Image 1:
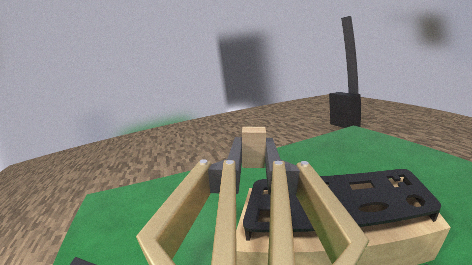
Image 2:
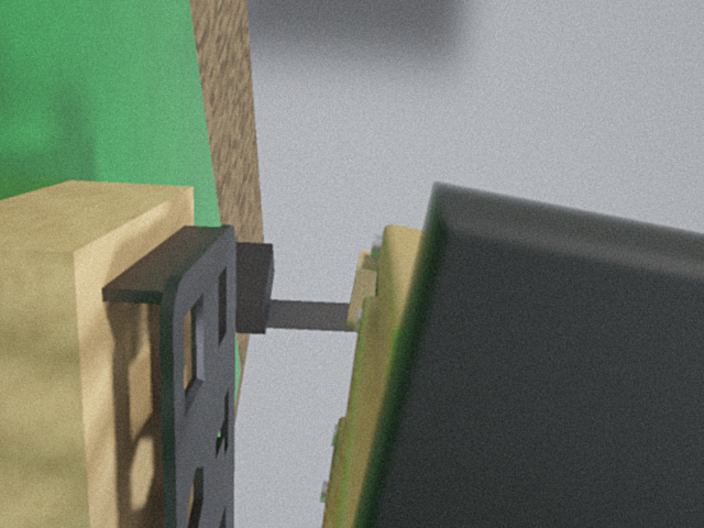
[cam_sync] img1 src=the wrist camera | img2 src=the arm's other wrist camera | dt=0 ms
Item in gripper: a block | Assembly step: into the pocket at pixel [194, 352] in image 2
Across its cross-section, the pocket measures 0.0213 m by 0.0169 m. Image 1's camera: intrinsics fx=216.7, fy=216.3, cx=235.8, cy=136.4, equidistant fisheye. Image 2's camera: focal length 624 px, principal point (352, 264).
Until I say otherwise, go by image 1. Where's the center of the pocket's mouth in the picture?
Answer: (271, 214)
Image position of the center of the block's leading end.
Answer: (253, 163)
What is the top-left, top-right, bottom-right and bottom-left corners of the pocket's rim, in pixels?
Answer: (259, 208), (285, 207), (285, 220), (257, 220)
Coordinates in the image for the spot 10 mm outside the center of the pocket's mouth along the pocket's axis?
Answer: (271, 204)
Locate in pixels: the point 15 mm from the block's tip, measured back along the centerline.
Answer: (253, 146)
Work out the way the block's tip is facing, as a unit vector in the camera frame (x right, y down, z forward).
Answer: [0.01, 0.93, 0.37]
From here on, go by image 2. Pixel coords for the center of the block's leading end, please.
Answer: (352, 288)
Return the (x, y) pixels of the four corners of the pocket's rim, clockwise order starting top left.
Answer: (201, 299), (202, 377), (186, 408), (185, 322)
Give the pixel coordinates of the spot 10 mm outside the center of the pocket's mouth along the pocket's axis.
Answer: (235, 354)
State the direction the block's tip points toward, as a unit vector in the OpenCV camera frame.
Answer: [-0.98, -0.19, 0.00]
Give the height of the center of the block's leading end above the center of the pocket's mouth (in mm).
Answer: 38.0
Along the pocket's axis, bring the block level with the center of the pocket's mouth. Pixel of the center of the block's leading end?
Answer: (207, 281)
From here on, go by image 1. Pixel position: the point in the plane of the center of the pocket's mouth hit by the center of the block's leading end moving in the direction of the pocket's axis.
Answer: (257, 203)
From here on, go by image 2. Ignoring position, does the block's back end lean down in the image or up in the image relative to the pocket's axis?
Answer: down
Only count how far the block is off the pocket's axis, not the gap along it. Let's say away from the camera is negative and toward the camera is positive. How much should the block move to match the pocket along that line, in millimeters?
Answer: +10.0 mm
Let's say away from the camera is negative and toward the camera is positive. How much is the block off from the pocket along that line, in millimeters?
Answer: -10.0 mm
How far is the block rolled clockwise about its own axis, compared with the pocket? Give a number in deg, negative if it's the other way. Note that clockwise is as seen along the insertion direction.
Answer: -8
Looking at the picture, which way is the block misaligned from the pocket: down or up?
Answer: Up
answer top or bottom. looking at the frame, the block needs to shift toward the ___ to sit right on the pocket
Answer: bottom
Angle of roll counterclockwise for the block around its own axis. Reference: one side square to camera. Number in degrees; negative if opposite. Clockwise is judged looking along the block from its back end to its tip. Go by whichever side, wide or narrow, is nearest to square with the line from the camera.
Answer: 24
